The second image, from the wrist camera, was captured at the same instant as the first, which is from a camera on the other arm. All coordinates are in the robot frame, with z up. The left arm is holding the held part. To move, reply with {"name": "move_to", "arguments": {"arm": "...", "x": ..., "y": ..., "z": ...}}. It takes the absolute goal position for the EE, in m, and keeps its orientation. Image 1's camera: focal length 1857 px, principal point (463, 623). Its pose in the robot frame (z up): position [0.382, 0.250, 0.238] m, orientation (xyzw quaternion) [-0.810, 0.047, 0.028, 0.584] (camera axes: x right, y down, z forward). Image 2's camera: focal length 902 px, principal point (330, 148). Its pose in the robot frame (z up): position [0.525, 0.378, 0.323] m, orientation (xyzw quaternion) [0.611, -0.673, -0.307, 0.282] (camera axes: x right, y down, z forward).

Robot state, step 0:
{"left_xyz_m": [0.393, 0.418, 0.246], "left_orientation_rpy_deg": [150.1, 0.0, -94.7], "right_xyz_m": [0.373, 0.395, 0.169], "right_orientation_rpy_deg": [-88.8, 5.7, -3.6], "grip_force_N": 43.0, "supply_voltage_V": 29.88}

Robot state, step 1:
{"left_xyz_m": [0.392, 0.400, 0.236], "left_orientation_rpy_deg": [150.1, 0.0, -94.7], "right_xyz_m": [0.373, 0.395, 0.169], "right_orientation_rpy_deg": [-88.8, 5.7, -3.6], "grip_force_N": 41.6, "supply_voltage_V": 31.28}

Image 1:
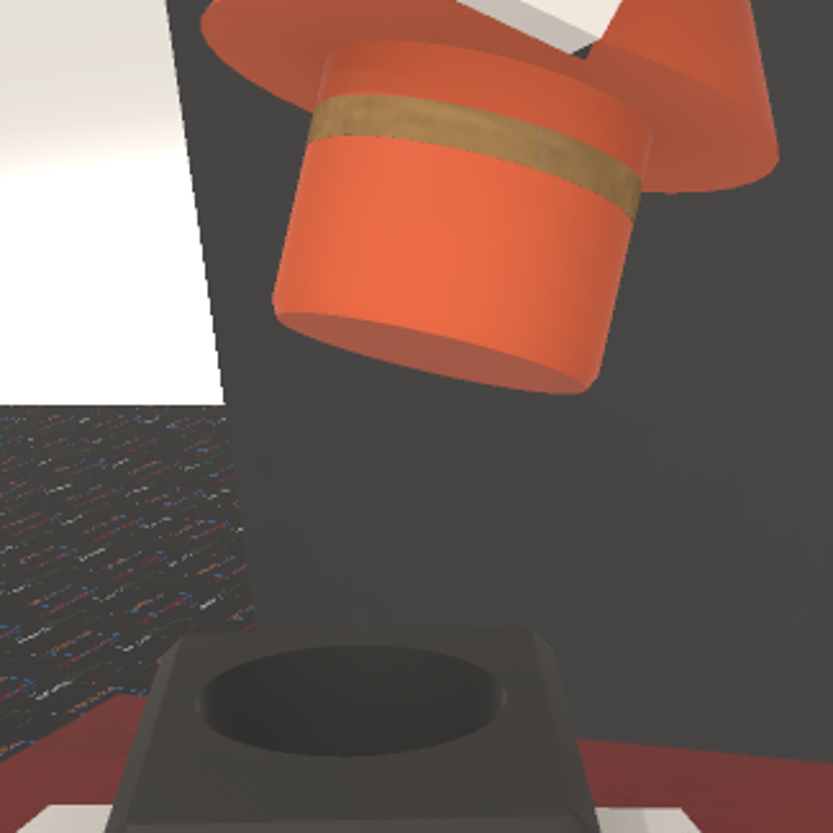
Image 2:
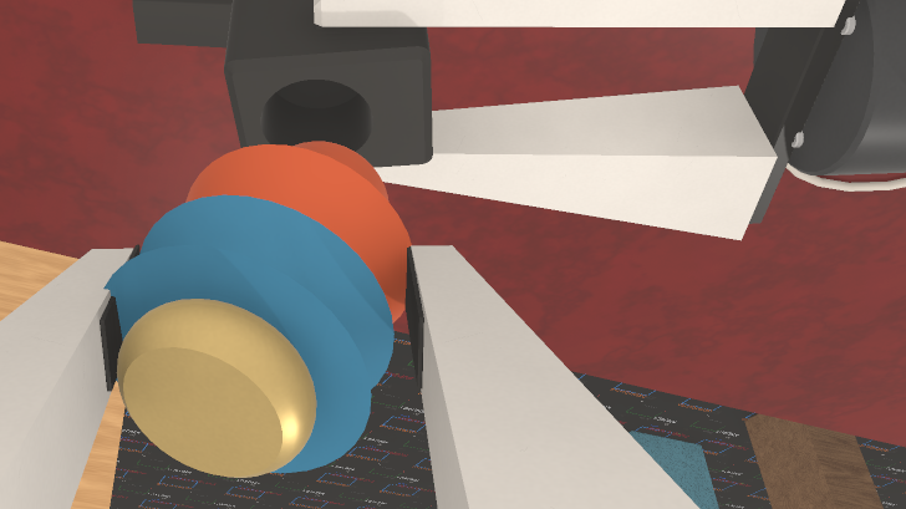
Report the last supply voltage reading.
31.28 V
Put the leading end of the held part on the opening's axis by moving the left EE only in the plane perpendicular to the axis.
{"name": "move_to", "arguments": {"arm": "left", "x": 0.385, "y": 0.403, "z": 0.237}}
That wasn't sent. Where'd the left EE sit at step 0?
[0.393, 0.418, 0.246]
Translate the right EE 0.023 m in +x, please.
{"name": "move_to", "arguments": {"arm": "right", "x": 0.396, "y": 0.395, "z": 0.169}}
